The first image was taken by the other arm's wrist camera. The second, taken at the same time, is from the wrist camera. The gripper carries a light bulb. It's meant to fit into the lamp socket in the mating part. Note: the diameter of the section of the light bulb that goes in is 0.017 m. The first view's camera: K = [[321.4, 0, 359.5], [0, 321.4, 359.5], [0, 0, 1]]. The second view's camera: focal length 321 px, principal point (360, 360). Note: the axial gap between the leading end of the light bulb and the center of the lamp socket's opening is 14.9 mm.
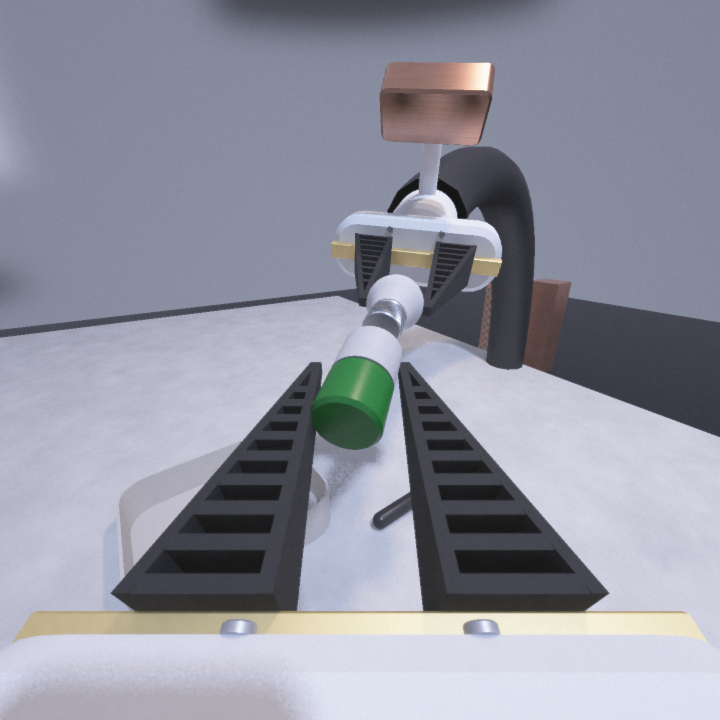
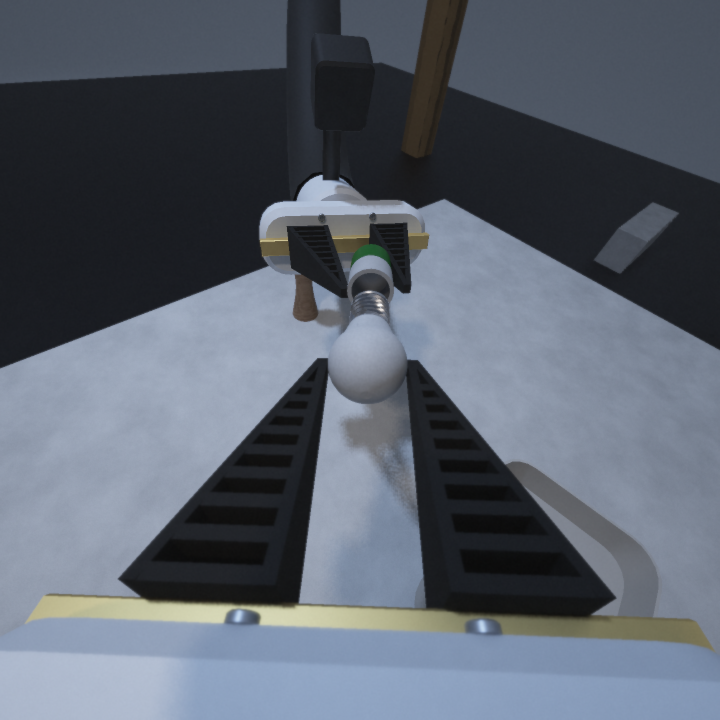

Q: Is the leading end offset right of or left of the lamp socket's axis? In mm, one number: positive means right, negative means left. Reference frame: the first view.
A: 0.1

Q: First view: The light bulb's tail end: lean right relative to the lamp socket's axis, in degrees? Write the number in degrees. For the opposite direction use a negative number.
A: 3

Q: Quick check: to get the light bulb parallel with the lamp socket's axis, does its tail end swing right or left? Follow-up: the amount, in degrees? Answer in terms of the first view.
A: 3 deg left

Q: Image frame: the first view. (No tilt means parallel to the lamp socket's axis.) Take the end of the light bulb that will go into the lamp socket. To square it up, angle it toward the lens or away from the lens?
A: Away from the lens

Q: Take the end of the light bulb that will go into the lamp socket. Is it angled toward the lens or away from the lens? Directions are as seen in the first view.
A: Toward the lens
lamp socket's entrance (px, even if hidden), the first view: (372, 351)
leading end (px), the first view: (380, 330)
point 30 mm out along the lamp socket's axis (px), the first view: (387, 312)
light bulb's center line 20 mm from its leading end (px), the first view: (389, 314)
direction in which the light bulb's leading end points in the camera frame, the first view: [-0.26, 0.46, -0.85]
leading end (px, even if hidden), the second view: (370, 305)
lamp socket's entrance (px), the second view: (370, 291)
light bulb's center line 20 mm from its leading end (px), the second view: (368, 336)
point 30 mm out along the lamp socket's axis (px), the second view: (370, 323)
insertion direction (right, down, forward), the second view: [0.03, -0.60, 0.80]
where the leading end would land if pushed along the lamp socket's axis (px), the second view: (370, 291)
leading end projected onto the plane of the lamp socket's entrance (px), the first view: (372, 351)
